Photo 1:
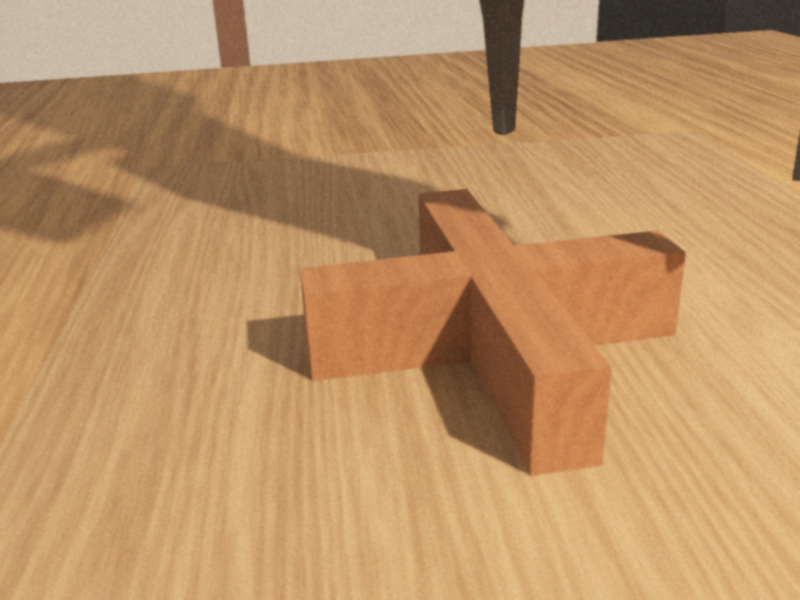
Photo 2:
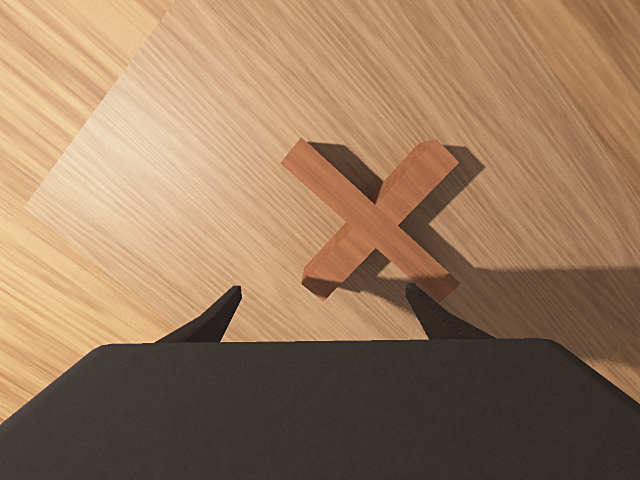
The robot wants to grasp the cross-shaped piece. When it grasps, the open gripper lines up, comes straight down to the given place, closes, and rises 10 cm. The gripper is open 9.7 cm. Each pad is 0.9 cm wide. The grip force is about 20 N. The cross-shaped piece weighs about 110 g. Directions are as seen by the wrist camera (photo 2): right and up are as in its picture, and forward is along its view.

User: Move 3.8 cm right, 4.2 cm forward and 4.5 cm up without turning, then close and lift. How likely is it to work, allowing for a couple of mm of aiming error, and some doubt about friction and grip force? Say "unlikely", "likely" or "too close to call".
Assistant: likely

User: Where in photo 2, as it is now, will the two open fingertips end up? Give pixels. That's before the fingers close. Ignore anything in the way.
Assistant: (308, 220) and (439, 218)
